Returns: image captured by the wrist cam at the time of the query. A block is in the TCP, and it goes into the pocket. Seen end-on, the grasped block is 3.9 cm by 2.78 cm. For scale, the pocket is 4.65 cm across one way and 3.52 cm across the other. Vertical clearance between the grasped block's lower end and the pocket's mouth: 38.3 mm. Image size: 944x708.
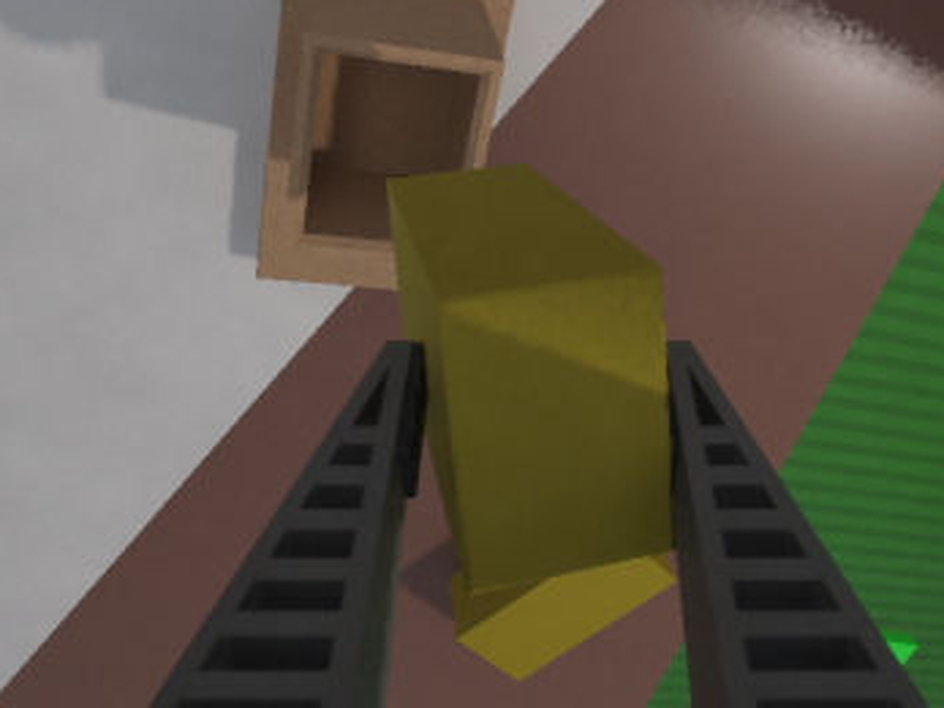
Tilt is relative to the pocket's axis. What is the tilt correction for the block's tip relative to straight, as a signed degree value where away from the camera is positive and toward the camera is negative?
-17°

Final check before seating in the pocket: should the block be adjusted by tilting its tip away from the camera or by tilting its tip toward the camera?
It should be adjusted by tilting its tip 17° toward the camera.

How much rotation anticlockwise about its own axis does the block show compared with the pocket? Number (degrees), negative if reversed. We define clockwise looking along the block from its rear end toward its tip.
+13

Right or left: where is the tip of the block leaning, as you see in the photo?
left

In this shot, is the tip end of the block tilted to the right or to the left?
It's tilted to the left.

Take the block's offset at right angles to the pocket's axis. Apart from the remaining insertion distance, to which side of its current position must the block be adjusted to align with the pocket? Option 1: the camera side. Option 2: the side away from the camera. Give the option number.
1

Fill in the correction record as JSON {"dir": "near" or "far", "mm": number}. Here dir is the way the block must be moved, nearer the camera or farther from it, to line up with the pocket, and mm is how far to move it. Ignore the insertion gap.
{"dir": "near", "mm": 6}

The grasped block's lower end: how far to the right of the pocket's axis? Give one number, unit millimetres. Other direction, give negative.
+13

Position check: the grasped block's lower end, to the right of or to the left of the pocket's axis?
Right

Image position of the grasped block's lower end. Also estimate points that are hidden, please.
(465, 264)

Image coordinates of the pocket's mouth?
(389, 159)

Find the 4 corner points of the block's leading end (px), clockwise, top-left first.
(389, 181), (522, 165), (536, 342), (409, 362)

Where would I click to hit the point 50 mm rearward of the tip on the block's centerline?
(518, 355)

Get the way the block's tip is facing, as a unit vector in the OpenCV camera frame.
[-0.23, -0.19, 0.95]

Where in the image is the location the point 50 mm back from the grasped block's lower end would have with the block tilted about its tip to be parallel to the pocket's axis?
(496, 441)

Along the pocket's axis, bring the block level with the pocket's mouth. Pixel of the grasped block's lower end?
(449, 176)
